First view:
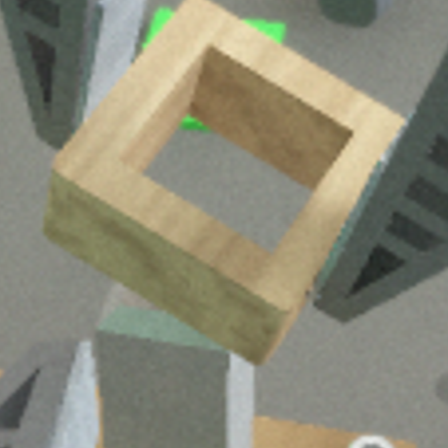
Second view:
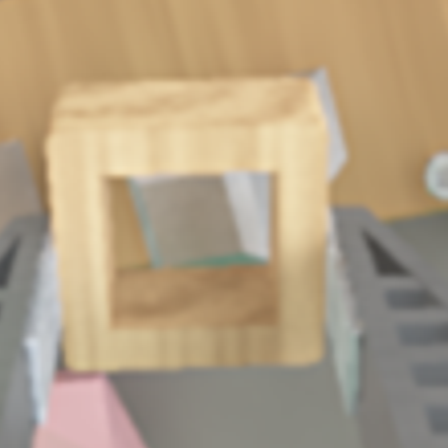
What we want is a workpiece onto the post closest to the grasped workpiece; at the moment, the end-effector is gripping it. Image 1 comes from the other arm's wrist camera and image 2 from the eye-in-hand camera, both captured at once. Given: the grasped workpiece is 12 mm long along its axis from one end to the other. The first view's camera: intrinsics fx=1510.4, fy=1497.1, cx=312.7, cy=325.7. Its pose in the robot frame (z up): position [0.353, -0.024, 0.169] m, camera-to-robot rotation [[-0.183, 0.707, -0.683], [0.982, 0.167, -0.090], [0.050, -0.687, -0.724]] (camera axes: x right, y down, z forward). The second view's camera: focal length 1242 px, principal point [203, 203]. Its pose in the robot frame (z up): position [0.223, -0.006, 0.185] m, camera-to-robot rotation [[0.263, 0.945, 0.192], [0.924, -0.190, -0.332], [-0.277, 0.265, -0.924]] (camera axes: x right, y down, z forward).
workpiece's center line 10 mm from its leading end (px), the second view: [191, 242]

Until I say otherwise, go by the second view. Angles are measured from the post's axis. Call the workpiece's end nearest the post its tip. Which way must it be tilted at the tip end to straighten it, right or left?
right

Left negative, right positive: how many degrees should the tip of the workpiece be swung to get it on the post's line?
17°
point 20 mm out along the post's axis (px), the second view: [129, 278]
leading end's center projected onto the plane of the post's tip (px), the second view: [207, 180]

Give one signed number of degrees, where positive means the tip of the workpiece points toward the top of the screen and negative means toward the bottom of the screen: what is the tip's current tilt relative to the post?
10
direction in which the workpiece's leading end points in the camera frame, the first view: [-0.24, 0.44, 0.87]

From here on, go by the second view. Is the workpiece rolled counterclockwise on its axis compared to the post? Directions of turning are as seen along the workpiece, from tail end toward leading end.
no

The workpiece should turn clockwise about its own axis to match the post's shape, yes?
no
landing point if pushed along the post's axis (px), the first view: [214, 259]
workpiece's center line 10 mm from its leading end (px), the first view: [234, 157]
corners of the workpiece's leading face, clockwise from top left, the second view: [57, 83], [314, 76], [311, 299], [74, 306]
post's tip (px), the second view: [191, 218]
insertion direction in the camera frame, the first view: [-0.05, 0.69, 0.72]
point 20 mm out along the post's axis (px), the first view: [175, 123]

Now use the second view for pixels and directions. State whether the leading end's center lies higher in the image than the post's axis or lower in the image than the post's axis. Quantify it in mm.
higher, 4.3 mm

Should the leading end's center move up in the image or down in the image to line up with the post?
down
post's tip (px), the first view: [178, 279]
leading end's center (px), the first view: [215, 211]

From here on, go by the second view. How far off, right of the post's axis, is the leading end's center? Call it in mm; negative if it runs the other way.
1.8
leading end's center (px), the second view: [189, 196]

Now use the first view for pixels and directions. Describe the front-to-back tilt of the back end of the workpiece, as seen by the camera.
Leaning toward the camera

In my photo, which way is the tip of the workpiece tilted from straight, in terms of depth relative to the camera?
Away from the camera
